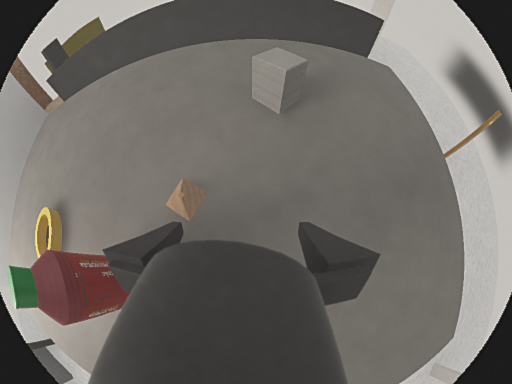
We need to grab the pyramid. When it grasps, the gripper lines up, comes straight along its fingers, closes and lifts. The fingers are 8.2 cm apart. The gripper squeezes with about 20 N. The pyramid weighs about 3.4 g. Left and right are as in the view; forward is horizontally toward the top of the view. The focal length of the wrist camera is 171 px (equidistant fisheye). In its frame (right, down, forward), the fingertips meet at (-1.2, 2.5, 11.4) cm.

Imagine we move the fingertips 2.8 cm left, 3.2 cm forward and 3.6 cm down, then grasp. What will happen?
A finger hits the pyramid on the way in.

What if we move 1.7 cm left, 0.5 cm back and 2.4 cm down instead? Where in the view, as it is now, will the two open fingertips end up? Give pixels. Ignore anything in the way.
(175, 235) and (271, 237)

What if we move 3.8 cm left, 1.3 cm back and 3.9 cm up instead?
(103, 234) and (236, 248)

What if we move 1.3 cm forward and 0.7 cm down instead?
(187, 211) and (295, 211)

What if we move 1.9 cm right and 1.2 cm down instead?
(211, 230) and (318, 228)

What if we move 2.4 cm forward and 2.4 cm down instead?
(195, 204) and (290, 203)

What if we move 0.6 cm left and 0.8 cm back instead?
(174, 237) and (290, 239)

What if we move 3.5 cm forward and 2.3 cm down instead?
(196, 191) and (289, 190)
